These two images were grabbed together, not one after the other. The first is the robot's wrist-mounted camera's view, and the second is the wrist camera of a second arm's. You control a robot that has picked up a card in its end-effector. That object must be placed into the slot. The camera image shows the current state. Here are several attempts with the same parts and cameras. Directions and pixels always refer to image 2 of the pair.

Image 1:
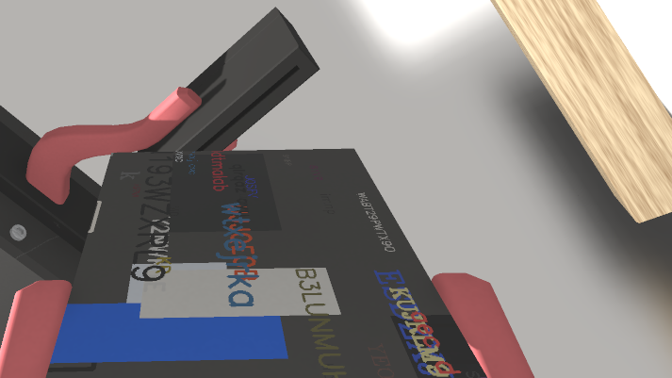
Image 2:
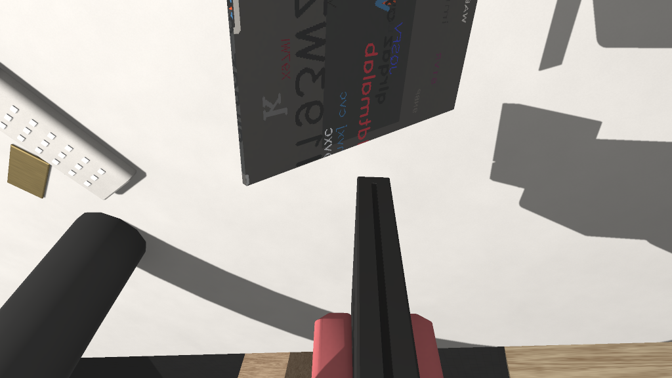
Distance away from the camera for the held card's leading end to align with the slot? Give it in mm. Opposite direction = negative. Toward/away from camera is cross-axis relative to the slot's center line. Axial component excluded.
-5.7
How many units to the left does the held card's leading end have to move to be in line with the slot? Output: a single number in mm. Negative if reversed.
-2.7
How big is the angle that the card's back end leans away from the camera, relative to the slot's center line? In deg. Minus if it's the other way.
0
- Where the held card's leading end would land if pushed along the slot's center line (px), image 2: (367, 232)
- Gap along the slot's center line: 21.2 mm

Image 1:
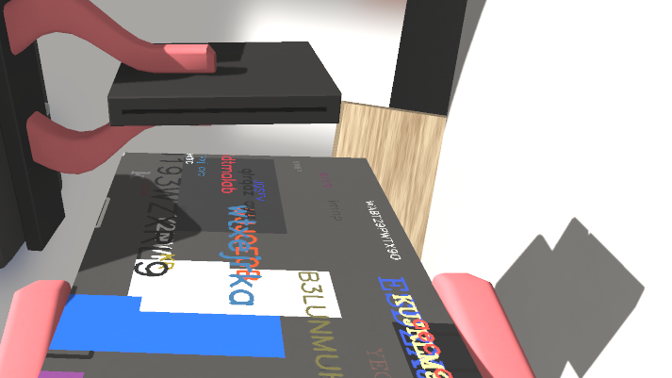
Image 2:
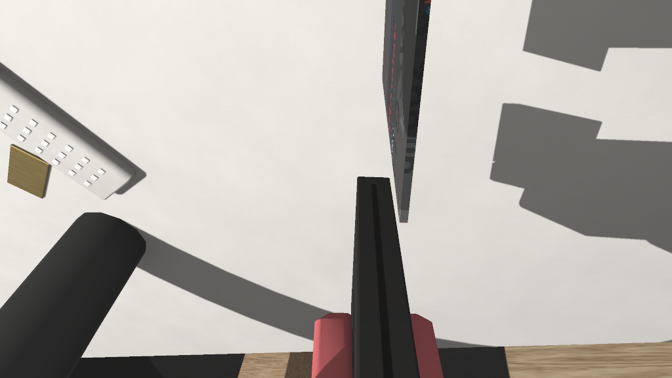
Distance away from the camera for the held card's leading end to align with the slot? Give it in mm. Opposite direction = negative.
-3.2
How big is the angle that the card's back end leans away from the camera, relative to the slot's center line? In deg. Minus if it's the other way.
-3
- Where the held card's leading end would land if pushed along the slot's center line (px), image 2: (379, 241)
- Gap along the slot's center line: 24.6 mm
